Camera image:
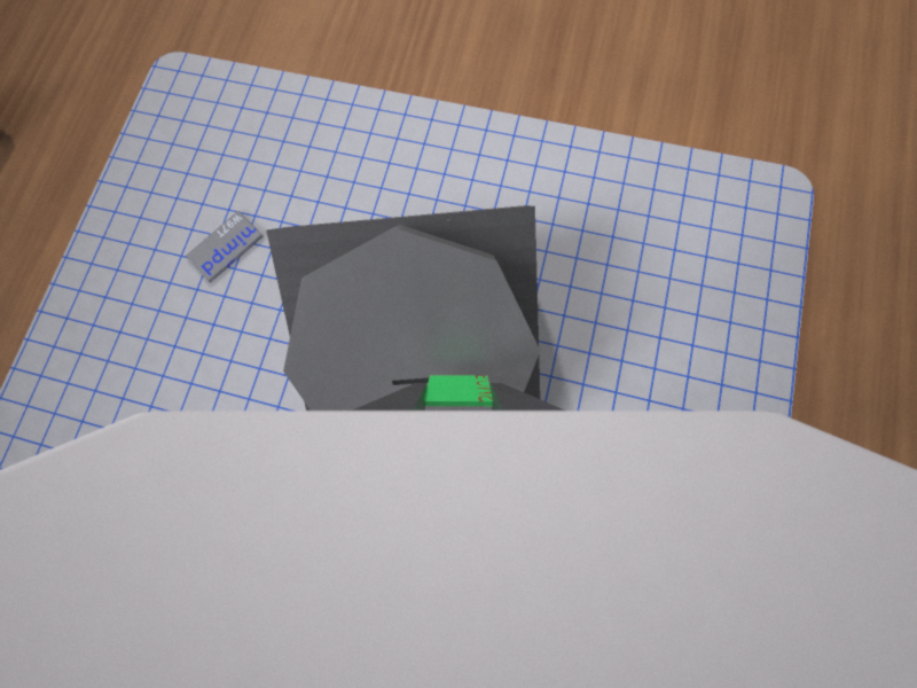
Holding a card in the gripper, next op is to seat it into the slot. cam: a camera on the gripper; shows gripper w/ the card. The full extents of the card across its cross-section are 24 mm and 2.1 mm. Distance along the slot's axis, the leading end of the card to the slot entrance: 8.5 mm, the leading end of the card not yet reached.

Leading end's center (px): [458, 377]
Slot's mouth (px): [419, 380]
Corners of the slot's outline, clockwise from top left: [391, 380], [446, 376], [447, 381], [392, 385]
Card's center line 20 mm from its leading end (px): [458, 392]
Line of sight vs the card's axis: 16°
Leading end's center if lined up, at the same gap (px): [417, 388]
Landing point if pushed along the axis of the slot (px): [458, 370]

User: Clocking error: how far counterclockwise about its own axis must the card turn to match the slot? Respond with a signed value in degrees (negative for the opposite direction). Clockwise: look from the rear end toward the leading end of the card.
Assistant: 5

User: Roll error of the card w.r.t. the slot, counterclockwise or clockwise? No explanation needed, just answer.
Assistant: Clockwise

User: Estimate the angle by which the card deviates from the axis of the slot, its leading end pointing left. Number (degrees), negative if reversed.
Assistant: -1

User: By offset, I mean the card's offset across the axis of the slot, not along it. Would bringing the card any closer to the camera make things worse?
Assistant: Yes

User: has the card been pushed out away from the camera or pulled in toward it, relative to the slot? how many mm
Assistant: pulled in toward the camera, 7 mm

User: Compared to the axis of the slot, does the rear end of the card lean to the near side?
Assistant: Yes

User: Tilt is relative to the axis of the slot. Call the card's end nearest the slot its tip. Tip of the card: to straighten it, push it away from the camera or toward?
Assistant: Toward

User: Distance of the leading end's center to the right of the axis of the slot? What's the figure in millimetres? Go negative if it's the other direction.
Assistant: 17

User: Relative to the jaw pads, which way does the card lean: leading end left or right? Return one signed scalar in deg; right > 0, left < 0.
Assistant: 0
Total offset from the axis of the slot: 18 mm
